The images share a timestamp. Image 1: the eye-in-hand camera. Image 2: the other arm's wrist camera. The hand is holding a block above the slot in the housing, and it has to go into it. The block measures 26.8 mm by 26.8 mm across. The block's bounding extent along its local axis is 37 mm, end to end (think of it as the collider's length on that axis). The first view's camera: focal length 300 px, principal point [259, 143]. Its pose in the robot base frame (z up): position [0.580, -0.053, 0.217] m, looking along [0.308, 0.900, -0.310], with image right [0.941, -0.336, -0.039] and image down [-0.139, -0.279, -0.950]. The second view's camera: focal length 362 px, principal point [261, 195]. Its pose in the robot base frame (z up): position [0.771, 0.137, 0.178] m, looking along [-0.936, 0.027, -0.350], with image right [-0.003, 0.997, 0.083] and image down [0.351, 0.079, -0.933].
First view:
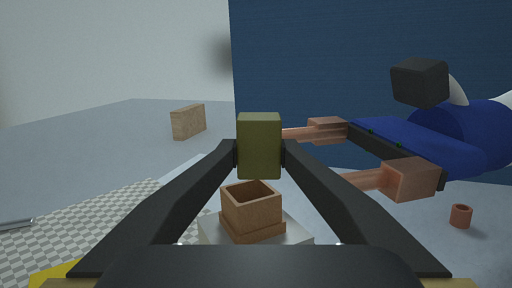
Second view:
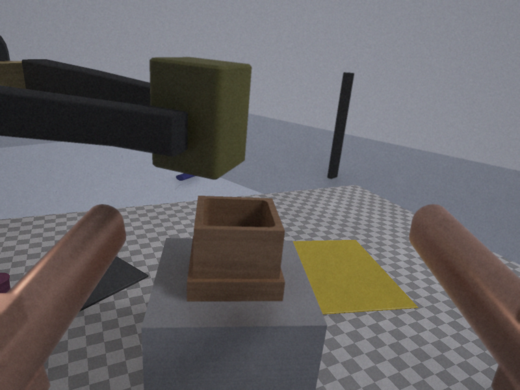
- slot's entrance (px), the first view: [249, 190]
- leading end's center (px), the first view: [259, 172]
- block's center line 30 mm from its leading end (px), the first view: [259, 127]
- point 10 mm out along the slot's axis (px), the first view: [248, 177]
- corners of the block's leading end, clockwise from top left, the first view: [240, 165], [277, 165], [279, 179], [238, 179]
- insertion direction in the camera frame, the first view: [0.04, 0.95, 0.31]
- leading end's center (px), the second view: [200, 163]
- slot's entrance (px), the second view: [237, 211]
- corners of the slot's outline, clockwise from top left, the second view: [204, 198], [266, 200], [276, 227], [201, 225]
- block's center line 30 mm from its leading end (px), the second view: [203, 82]
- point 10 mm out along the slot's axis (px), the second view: [239, 188]
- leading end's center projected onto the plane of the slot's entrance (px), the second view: [199, 211]
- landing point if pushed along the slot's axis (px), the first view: [260, 199]
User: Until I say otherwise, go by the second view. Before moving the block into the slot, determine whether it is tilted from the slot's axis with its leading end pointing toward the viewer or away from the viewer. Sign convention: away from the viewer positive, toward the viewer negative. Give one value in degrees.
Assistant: 3
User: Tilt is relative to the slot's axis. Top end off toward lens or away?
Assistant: toward
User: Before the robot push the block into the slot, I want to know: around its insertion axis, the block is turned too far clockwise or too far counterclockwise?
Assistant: Too far clockwise
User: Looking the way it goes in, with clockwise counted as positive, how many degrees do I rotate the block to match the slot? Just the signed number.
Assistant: -26
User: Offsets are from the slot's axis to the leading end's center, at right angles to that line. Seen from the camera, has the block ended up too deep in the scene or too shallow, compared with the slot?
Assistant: Too shallow
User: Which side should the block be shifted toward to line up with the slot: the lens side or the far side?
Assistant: the far side
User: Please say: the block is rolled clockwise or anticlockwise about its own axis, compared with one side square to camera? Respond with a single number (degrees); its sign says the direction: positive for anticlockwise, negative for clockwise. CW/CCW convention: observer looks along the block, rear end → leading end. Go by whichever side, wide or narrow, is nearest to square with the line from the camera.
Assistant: -28
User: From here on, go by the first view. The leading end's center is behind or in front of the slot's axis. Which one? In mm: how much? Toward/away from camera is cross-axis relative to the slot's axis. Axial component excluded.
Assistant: in front, 14 mm
